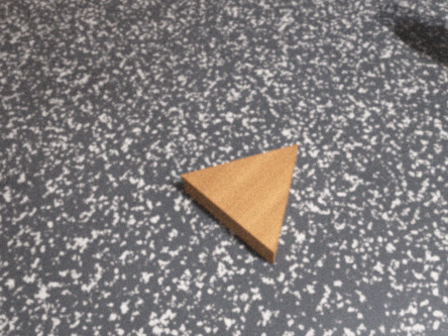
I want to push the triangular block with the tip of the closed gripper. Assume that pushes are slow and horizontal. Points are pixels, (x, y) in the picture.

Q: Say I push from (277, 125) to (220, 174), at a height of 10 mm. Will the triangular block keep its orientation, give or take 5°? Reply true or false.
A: false
